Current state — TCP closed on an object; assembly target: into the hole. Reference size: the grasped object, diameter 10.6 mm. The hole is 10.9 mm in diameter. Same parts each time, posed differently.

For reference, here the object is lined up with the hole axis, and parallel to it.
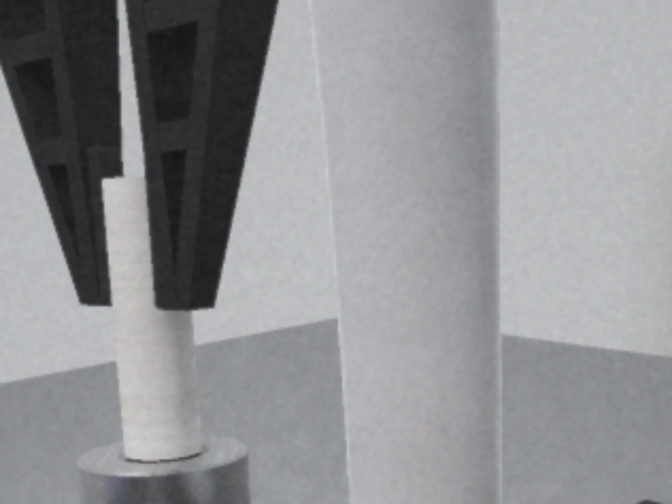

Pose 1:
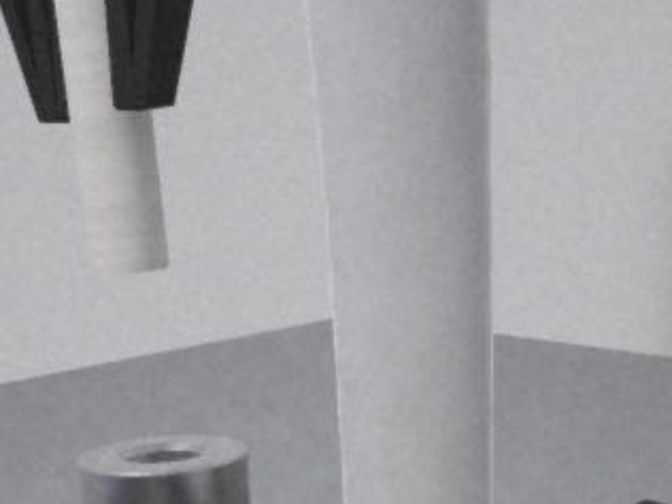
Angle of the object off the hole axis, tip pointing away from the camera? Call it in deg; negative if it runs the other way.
3

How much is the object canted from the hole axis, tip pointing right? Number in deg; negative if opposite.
2

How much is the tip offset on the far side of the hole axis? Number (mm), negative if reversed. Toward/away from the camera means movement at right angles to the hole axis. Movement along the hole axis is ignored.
1.3

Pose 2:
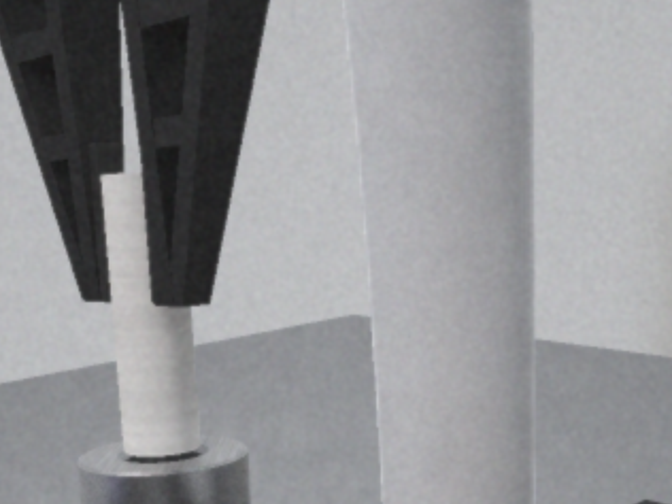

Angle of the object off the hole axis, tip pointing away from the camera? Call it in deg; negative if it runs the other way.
0

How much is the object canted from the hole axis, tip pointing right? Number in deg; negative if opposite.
0

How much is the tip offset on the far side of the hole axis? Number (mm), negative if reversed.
0.1

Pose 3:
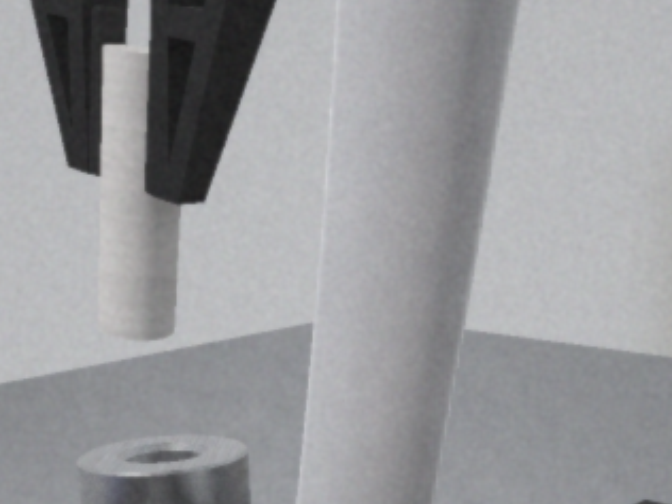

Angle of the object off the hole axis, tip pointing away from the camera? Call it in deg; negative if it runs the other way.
13

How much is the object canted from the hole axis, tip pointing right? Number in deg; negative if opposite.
-6

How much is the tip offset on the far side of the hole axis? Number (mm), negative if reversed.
4.9

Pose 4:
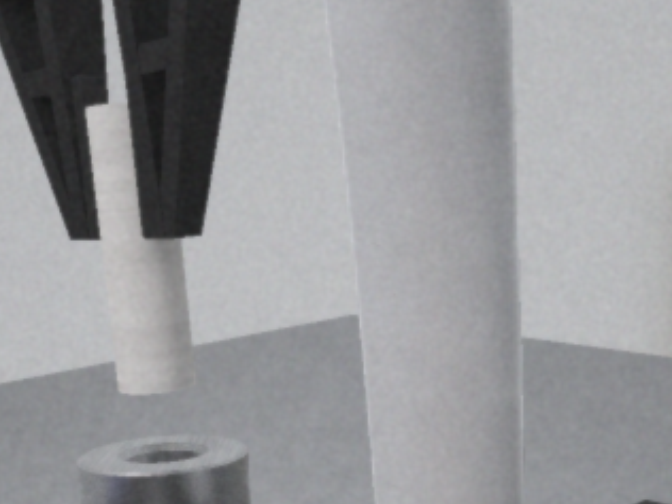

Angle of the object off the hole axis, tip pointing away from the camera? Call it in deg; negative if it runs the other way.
1

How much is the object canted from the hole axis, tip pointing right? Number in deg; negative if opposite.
2

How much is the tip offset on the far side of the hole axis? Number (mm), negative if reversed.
0.0

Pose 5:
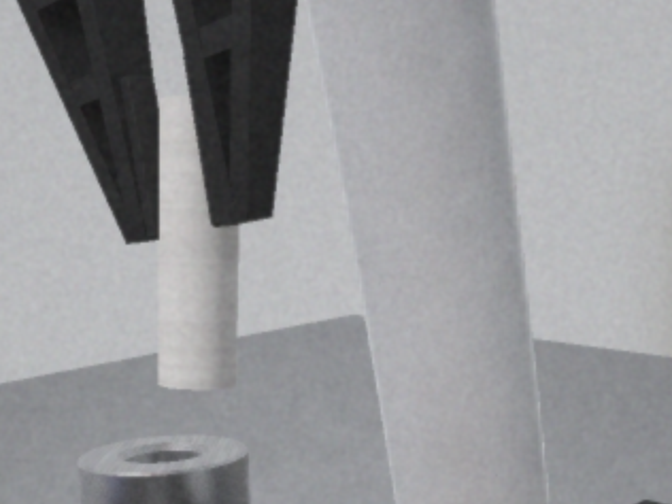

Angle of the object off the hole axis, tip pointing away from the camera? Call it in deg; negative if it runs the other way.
-1

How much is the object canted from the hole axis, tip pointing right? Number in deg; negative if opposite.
-5

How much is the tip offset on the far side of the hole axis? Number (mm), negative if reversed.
-2.5

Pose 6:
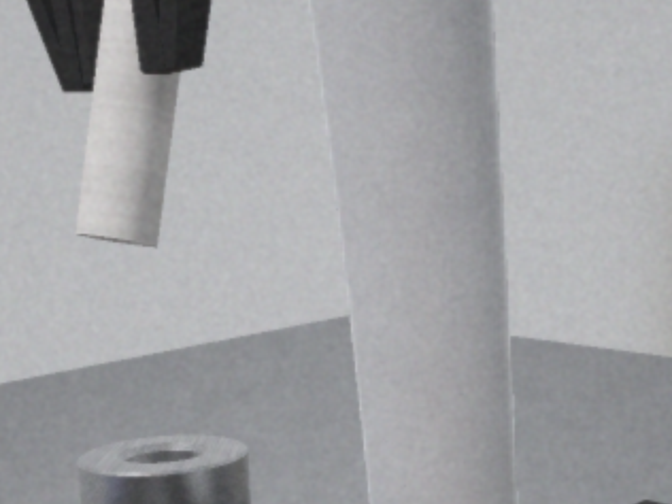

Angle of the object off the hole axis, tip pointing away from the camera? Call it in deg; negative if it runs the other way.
-4

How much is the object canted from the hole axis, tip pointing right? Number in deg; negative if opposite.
-12

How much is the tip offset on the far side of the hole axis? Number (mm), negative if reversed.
-2.6
